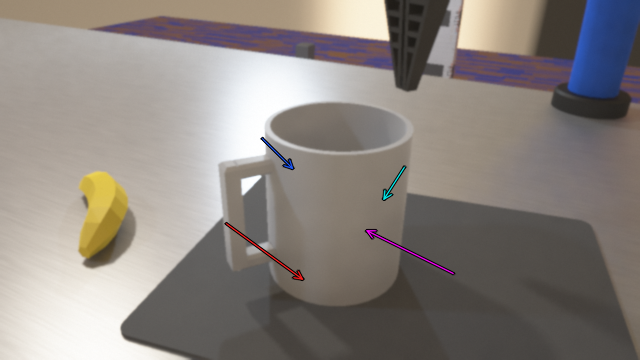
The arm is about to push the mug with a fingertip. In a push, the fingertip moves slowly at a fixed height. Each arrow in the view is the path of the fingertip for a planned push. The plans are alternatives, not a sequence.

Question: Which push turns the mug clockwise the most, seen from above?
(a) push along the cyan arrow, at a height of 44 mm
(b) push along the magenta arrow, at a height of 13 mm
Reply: (a)
